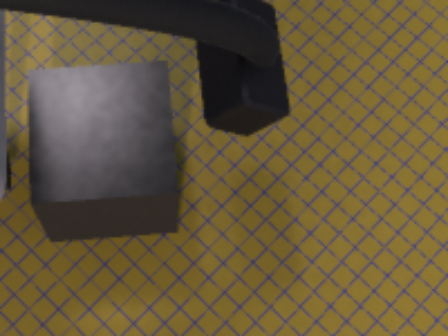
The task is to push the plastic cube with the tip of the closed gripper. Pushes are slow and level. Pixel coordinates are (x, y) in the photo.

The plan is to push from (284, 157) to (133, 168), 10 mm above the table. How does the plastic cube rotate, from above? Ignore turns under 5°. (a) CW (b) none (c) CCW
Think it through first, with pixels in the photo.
In the photo, it goes mostly left.
The center of mass is at (106, 155). Projected to the push's height, it's at (109, 169).
The push's line passes through the center of mass.
Pushing left, through the center of mass, slides it with almost no turn.
Answer: b
